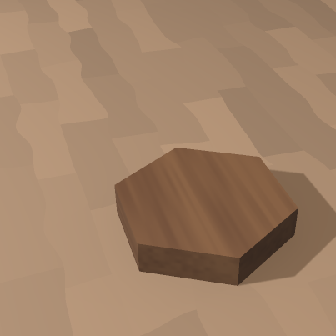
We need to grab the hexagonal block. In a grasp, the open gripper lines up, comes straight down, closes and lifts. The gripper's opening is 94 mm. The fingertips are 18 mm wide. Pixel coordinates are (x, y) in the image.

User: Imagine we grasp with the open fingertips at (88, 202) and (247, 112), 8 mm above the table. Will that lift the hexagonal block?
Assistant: No
